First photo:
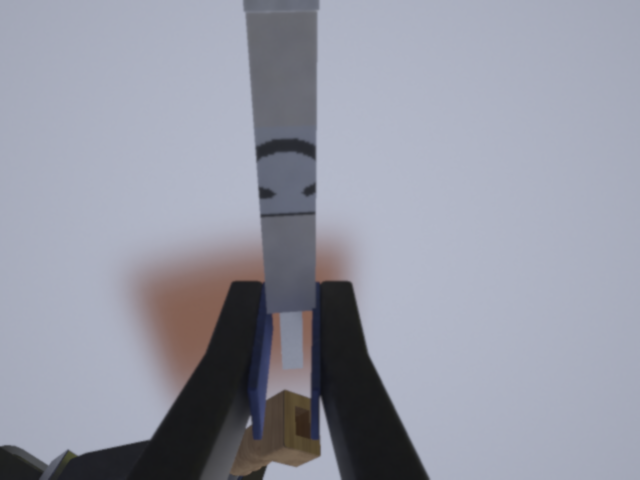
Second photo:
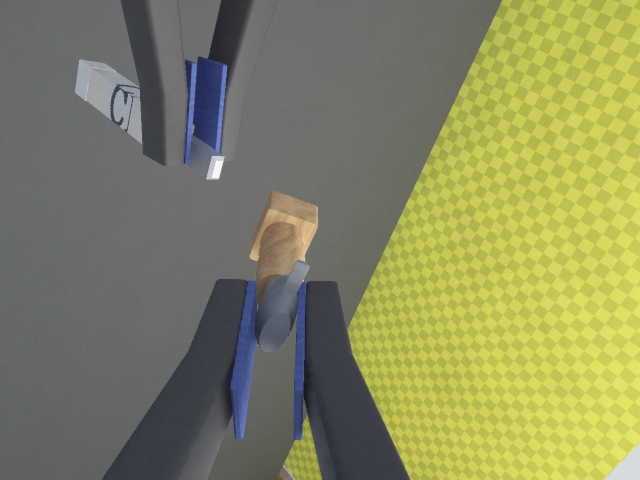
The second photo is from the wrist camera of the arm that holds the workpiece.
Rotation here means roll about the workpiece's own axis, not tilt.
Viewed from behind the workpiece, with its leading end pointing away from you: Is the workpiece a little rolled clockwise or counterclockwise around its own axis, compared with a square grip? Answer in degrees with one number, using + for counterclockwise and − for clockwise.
-20

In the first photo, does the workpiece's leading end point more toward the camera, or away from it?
toward

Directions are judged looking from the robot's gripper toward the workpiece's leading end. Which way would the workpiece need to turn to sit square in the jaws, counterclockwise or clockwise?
counterclockwise
